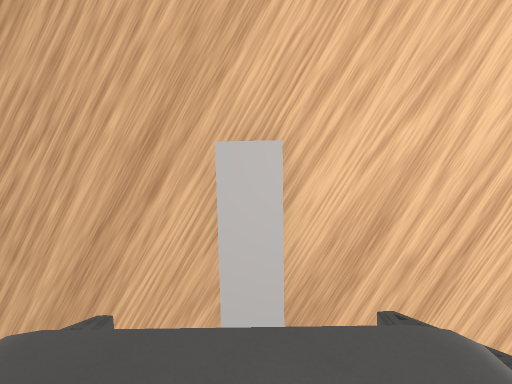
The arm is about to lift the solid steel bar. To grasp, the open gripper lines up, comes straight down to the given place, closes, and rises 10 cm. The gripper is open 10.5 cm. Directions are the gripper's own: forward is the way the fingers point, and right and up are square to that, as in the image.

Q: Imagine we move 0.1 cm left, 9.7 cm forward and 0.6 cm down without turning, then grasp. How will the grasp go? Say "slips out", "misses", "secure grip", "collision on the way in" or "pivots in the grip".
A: secure grip
